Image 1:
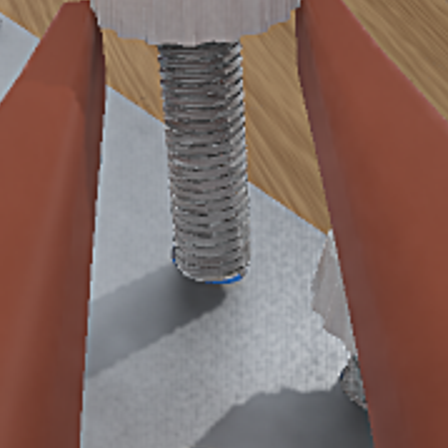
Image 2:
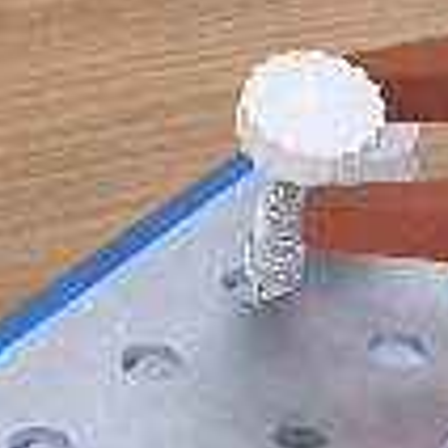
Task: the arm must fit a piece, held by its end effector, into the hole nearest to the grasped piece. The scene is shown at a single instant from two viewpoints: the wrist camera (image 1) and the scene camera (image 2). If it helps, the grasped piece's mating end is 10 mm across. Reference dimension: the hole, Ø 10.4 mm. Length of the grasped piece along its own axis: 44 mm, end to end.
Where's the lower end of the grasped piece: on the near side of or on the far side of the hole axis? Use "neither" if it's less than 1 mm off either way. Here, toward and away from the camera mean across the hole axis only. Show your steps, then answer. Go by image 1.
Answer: Image 1: tip at (213, 261), hole at (209, 260)
Image 2: tip at (270, 273), hole at (252, 283)
Let g be the gap along the axis, d the offset away from image 1's camera, and s the offset to the right in image 1
s ≈ 0.5 mm
In image 1 it looks 0.0 mm out along the axis: 0.84 g + 0.54 d = 0.0
In image 2 it looks 2.9 mm across the axis (right is positive): -1.0 d - 0.09 s = 2.9
Solving: g = 1.9 mm, d = -2.9 mm
Final answer: Near side
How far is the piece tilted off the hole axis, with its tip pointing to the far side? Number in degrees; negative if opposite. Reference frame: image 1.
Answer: 4
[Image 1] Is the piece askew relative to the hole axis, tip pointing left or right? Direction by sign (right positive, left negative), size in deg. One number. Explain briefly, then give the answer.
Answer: Tip at (213, 261)
30 mm back along its center line: (199, 51)
If it were straight, that would be at (270, 53)
The difference has a component of 69.0 px left
At about 8.57 px/mm, that's 69.0 / 8.57 = 8.1 mm
Its top leans asin(8.1 / 30) = 16° that way, so its tip points right
Final answer: 16
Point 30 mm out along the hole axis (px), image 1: (265, 57)
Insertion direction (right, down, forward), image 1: [-0.21, 0.84, 0.49]
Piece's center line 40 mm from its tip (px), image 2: (310, 119)
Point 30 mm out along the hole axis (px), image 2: (267, 137)
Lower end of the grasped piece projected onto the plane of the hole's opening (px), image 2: (269, 283)
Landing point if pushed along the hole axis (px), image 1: (210, 273)
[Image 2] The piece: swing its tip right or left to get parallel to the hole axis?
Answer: Right
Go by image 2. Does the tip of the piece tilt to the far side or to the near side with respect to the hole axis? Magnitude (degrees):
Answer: Far side, 15°
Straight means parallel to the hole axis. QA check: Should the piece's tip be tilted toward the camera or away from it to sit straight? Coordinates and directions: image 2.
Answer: The tip should be tilted 15° toward the camera.
